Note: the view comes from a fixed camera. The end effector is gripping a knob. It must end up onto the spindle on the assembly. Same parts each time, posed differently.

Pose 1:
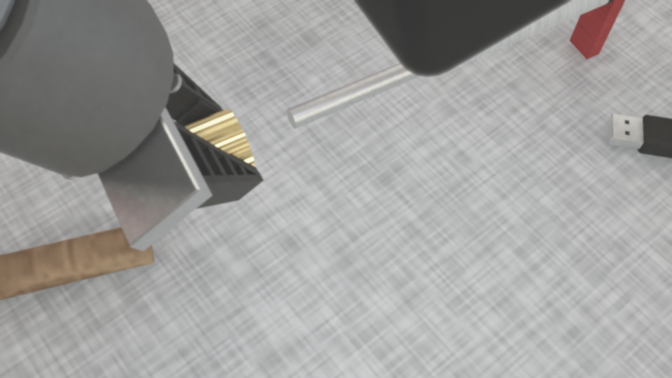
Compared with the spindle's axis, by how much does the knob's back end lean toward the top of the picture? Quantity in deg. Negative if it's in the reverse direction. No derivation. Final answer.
0
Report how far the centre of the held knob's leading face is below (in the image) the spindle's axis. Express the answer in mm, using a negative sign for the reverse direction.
0.0
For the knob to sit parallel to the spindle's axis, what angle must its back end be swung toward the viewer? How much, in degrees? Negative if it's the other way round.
0
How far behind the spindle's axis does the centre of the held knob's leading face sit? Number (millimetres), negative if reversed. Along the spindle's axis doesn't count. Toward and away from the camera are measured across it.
0.0
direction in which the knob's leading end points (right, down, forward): [0.88, -0.40, 0.27]

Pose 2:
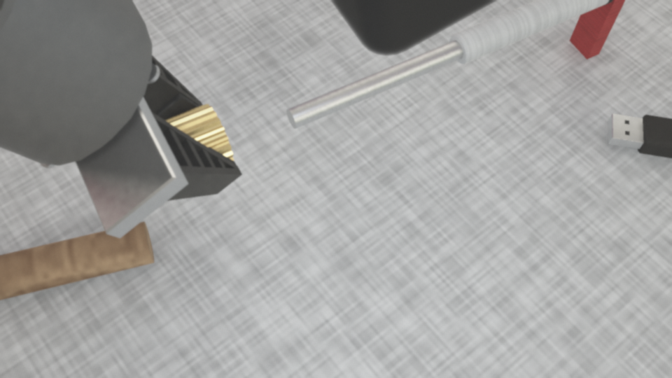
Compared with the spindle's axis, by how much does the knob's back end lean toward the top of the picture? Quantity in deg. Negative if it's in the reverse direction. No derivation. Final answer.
0
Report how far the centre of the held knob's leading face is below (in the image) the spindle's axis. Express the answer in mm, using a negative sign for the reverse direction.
-4.3
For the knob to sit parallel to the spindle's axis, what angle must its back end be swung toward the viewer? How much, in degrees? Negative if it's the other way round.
-2
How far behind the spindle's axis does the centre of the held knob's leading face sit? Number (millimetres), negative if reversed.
+5.3
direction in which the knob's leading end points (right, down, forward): [0.87, -0.39, 0.30]

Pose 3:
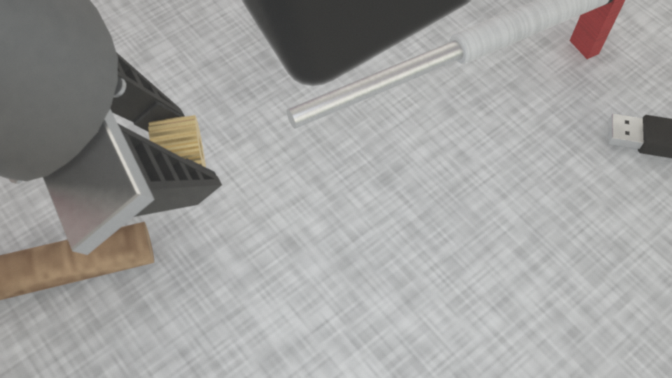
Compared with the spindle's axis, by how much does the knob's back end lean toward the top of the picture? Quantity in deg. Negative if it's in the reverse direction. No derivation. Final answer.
+14
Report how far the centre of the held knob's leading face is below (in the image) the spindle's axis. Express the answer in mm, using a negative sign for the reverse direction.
-2.5
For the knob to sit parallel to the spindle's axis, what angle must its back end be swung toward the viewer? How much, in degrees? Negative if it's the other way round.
+11
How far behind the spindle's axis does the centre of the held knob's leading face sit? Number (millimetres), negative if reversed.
+3.3
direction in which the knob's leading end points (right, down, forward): [0.98, -0.17, 0.11]

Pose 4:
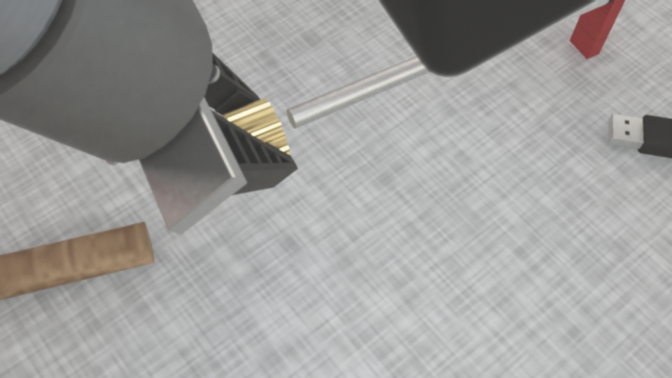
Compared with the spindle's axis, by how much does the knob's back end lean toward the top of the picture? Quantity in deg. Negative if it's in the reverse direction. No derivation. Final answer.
+1
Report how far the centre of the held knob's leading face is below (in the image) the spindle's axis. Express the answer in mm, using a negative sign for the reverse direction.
+1.2
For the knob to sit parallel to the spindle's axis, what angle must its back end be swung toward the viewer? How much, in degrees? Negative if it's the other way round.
+3
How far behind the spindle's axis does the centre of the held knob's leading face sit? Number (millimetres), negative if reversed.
+3.2
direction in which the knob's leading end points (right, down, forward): [0.90, -0.38, 0.22]

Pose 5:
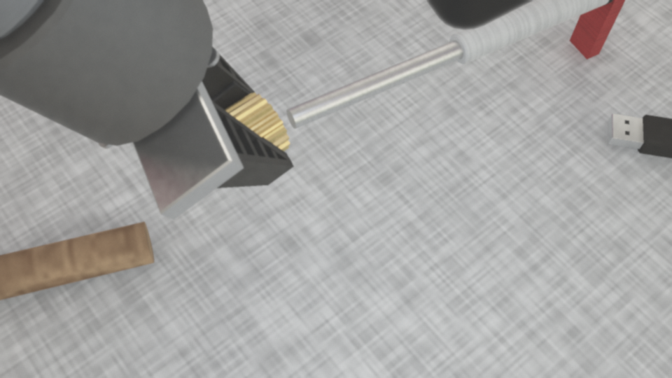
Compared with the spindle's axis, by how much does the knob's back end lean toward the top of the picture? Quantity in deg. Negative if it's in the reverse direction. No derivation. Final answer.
-10
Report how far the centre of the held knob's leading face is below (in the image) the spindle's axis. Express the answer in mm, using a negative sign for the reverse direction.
-2.1
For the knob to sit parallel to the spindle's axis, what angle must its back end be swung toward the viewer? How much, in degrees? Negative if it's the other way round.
-6
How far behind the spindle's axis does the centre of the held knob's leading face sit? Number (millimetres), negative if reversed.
+1.4
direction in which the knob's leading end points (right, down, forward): [0.77, -0.54, 0.34]

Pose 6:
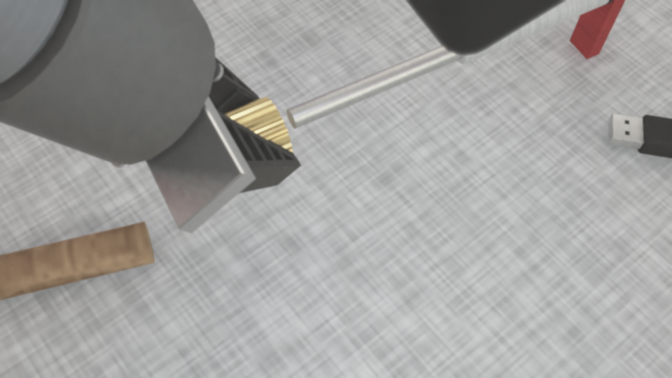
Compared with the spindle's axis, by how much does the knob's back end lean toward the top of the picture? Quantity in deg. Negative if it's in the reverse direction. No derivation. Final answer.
-1
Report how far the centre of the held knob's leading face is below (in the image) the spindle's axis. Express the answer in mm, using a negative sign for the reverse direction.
+0.8
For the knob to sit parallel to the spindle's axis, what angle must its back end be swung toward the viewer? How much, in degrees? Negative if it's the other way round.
0
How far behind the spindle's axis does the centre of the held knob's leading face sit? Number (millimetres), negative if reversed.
+4.1
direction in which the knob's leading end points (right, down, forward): [0.88, -0.41, 0.26]

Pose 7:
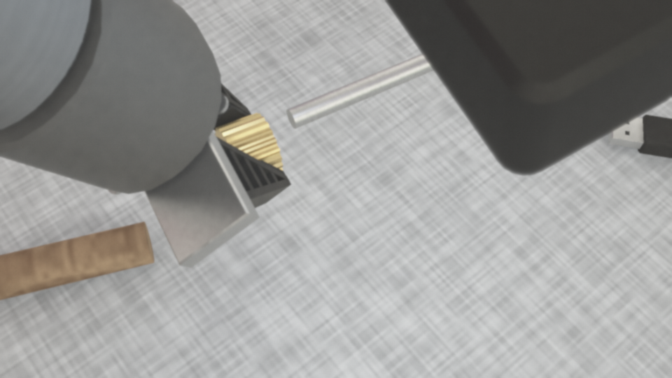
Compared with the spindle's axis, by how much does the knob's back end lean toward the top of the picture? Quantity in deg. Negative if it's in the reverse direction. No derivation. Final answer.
+2
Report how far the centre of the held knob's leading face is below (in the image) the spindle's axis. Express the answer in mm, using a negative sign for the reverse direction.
+4.7
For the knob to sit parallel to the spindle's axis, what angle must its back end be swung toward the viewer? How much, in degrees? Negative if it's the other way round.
-2
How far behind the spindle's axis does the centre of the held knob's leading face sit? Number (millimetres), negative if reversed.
+2.7
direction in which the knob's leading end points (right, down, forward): [0.88, -0.37, 0.30]

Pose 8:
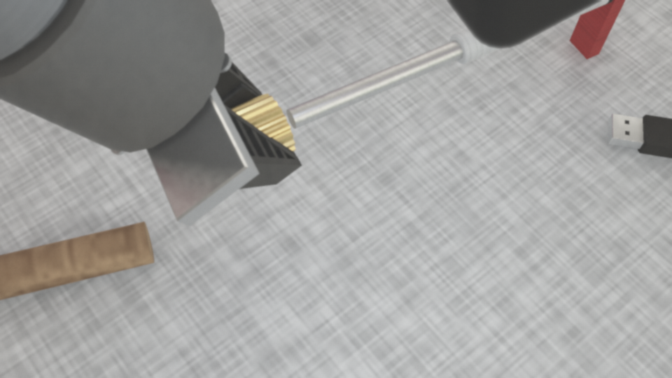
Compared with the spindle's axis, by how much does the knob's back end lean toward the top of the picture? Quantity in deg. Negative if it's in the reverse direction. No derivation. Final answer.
-2
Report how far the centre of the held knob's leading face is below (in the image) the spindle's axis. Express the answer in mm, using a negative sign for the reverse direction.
0.0
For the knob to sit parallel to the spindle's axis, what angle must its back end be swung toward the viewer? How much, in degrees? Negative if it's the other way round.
-1
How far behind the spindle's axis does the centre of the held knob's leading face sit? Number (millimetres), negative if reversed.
0.0
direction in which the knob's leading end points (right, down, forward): [0.86, -0.43, 0.29]
